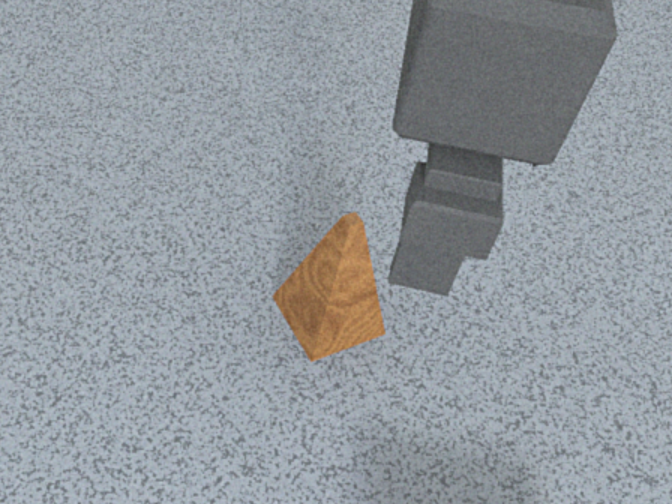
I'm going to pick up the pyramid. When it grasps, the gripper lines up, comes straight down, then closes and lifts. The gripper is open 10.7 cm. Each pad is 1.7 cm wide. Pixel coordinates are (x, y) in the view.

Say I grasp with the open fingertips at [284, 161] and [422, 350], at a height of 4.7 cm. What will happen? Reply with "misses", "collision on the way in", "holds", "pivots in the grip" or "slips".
holds
